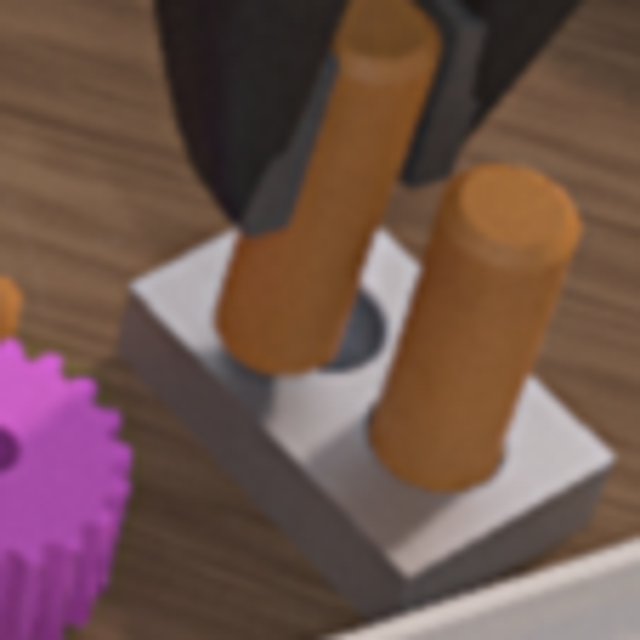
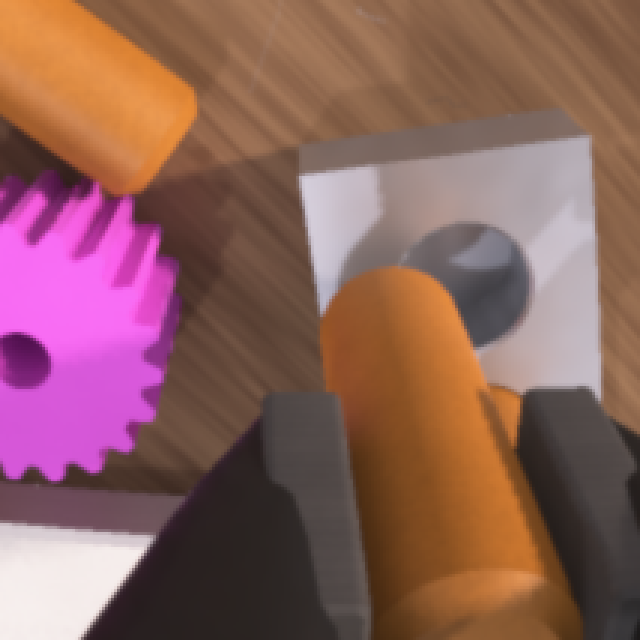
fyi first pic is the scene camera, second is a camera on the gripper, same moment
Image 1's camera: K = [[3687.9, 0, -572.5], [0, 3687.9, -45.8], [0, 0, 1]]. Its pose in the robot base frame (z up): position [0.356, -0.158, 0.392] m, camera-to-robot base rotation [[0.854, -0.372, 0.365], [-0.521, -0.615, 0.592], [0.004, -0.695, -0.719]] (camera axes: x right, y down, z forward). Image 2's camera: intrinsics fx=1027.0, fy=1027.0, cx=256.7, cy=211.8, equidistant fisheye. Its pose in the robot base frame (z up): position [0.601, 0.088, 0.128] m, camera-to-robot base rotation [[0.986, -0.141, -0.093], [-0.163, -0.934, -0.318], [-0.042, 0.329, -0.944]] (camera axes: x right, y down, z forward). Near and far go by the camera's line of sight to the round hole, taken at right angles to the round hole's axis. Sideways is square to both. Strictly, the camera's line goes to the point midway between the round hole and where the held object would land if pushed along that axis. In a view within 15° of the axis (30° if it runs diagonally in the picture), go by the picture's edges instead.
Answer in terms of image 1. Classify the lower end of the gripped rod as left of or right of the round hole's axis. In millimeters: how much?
5 mm left

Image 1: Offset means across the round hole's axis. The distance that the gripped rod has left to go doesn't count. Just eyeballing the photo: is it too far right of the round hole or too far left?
It's too far left.

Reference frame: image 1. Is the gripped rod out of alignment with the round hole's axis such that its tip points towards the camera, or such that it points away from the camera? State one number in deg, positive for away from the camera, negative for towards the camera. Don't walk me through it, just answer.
-2

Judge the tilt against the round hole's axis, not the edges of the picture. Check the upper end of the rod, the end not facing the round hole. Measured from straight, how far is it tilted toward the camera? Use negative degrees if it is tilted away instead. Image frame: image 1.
-2°

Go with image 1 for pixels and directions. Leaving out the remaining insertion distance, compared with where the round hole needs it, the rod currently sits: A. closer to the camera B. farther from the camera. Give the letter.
A

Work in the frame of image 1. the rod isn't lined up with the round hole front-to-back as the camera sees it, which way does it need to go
back, away from the camera

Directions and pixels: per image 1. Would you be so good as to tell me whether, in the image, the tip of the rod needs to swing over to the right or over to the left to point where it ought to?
It needs to swing 2° over to the right.

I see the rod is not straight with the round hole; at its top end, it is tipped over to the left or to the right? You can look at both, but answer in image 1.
It is tipped to the right.

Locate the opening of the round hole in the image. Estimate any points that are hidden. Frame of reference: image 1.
[321, 319]

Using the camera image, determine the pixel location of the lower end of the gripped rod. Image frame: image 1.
[273, 336]

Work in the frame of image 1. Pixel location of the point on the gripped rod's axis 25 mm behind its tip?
[314, 208]

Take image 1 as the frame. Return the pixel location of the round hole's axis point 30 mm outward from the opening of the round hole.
[364, 169]

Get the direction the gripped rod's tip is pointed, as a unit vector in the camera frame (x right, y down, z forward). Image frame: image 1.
[-0.04, 0.71, 0.71]

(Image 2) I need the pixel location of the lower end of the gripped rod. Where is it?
[387, 324]

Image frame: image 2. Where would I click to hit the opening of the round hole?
[463, 291]

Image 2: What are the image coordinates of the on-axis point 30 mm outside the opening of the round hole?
[507, 416]

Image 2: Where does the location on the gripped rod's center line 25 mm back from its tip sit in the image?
[416, 434]

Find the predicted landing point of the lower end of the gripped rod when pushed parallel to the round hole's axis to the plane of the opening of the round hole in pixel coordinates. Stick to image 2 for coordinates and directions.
[385, 309]

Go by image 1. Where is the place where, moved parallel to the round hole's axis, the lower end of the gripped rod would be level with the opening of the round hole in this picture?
[267, 355]
